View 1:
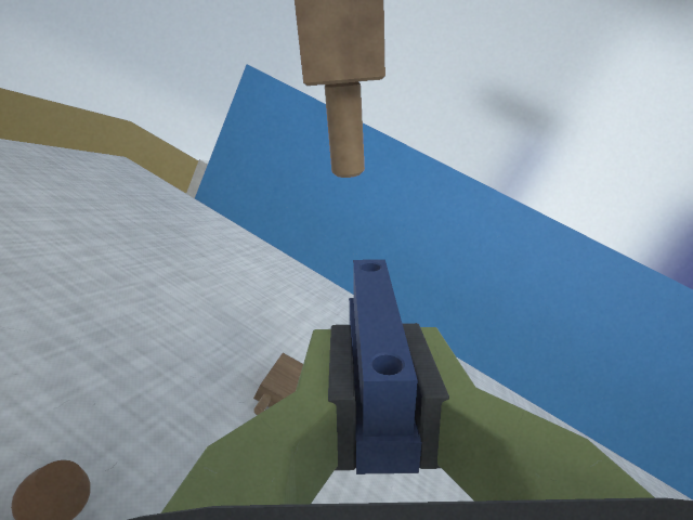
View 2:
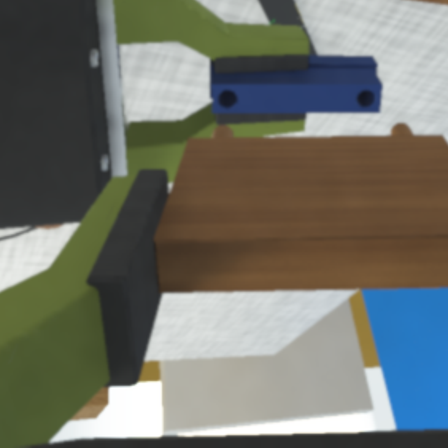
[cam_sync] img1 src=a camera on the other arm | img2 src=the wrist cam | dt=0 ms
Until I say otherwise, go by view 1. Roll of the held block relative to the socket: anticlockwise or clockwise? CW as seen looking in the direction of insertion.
anticlockwise

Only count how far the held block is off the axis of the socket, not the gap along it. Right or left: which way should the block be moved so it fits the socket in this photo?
right

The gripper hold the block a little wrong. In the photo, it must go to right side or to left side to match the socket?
Right side

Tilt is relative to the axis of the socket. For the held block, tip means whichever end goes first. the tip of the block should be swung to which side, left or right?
left

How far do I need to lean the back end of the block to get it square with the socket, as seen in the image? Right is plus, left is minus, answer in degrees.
3°

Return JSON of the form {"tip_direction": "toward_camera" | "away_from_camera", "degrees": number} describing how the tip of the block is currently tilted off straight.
{"tip_direction": "away_from_camera", "degrees": 3}

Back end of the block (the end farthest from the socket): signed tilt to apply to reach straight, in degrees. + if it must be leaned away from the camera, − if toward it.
3°
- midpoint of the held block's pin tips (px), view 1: (342, 146)
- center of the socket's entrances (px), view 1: (377, 304)
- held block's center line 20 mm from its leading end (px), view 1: (334, 35)
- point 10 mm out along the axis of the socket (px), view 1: (377, 268)
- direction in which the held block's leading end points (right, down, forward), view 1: [0.08, 0.88, 0.47]
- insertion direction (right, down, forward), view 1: [0.02, 0.91, 0.42]
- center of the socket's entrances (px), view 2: (297, 99)
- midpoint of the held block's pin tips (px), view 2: (312, 132)
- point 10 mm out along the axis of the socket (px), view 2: (300, 112)
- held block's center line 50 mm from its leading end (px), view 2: (330, 254)
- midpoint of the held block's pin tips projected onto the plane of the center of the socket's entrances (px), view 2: (298, 75)
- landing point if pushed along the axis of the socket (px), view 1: (345, 305)

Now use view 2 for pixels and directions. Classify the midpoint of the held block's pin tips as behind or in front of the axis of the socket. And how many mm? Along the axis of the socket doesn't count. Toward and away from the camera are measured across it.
in front, 7.8 mm

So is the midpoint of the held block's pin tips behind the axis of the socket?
no

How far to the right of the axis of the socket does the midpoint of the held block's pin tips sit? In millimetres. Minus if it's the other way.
1.9

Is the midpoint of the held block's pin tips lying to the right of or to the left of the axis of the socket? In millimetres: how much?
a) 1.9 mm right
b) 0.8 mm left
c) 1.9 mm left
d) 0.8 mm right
a
